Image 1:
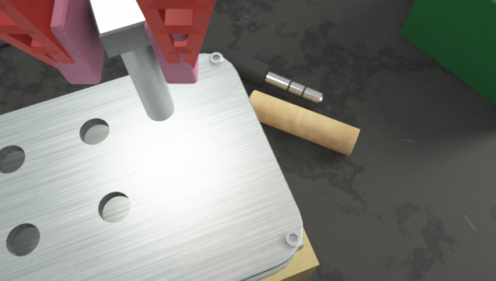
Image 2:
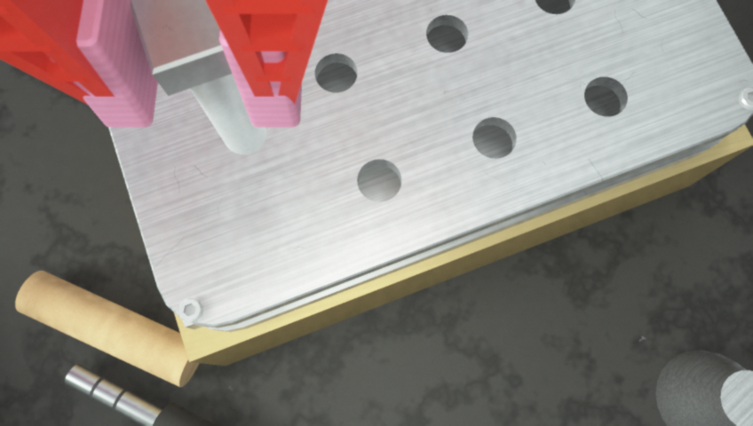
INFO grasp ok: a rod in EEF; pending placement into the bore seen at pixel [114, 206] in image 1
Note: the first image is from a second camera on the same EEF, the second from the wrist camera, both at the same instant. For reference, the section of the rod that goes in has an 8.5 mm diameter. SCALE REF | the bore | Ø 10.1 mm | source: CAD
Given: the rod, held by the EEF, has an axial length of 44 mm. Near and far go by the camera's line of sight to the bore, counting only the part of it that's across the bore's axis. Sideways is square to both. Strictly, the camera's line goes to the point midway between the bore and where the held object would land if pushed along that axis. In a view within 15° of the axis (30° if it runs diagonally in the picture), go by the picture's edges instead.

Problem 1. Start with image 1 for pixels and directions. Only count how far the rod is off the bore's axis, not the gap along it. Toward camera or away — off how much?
10.6 mm away from the camera.

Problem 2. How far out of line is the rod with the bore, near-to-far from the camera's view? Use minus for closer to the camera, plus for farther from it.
+10.6 mm

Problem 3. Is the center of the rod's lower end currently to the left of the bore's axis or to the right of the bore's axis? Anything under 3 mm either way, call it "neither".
right

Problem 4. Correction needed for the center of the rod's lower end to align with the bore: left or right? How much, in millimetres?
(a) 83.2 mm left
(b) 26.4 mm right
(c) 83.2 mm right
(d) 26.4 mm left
d
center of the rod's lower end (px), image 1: [160, 108]
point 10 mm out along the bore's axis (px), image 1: [104, 197]
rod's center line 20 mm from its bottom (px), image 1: [145, 70]
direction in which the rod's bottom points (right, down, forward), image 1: [0.00, 0.43, 0.90]
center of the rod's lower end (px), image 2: [244, 134]
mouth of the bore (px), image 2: [336, 72]
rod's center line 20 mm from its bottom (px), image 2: [222, 91]
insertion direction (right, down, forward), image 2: [0.00, 0.25, 0.97]
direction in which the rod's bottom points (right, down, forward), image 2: [0.00, 0.25, 0.97]
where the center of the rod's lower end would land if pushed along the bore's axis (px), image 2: [262, 167]
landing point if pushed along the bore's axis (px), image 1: [171, 139]
